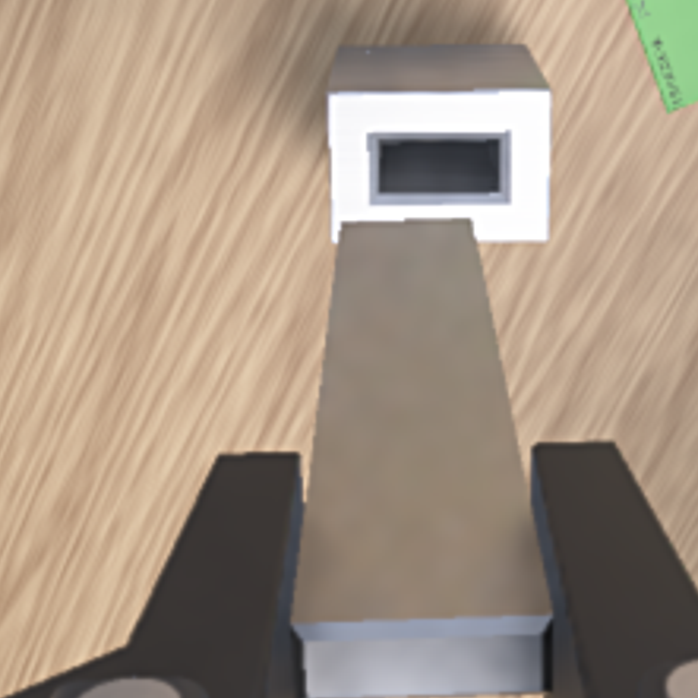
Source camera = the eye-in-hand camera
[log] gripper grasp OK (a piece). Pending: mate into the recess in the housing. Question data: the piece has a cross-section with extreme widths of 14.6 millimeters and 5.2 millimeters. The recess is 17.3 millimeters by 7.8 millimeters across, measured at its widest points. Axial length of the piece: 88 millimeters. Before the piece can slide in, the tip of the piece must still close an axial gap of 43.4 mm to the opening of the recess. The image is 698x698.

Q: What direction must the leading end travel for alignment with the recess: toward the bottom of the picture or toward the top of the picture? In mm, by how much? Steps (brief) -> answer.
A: Leading end at (406, 239), recess at (439, 168)
Gap along the axis ≈ 43.4 mm
Pushed straight in, it lands at (404, 154)
Its miss has a component of 14.8 px toward the top of the picture
Scale that way ≈ 7.1 px/mm
Offset = 14.8 / 7.1 = 2.1 mm
=> 2.1 mm down

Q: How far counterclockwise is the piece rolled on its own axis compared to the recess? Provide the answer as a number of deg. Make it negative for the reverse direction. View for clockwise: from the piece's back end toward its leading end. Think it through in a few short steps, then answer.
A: Across its leading end, its midline runs from (348, 241) to (465, 237)
Matched to the recess, that would run from (347, 240) to (465, 238)
So it's rolled about 1° counterclockwise
=> +1

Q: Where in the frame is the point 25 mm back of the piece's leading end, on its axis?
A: (409, 310)

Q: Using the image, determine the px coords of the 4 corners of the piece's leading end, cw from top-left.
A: (347, 225), (465, 221), (466, 253), (348, 257)

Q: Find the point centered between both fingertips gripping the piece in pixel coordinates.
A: (419, 544)

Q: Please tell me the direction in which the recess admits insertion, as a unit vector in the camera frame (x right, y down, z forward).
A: [-0.01, -0.36, 0.93]

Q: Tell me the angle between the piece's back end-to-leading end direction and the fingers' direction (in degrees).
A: 0

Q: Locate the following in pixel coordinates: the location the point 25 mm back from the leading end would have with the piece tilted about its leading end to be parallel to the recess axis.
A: (408, 310)

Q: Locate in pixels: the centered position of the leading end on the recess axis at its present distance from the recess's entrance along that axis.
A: (450, 257)

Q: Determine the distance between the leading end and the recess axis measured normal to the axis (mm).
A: 5.3
